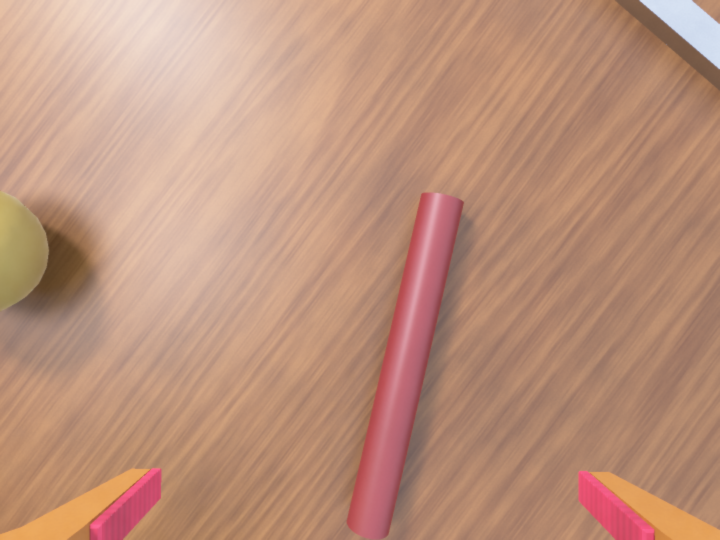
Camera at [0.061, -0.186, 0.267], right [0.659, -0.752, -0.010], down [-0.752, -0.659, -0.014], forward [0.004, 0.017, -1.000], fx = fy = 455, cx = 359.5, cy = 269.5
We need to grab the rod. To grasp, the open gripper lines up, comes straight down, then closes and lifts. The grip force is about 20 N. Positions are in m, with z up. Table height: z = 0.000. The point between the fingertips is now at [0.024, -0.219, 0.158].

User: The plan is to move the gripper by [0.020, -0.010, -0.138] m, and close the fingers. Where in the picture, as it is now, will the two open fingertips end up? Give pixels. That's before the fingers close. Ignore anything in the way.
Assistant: [313, 350] and [496, 351]

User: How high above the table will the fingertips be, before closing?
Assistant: 0.020 m

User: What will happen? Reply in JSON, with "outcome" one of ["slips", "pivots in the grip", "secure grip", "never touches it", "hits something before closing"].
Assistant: {"outcome": "slips"}

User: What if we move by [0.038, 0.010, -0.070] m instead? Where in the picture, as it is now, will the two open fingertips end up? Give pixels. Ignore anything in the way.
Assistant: [285, 311] and [537, 312]

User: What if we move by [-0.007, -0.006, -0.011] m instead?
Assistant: [180, 498] and [558, 501]

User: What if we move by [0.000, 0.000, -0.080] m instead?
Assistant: [247, 395] and [487, 396]

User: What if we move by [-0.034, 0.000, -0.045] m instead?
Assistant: [155, 497] and [449, 499]
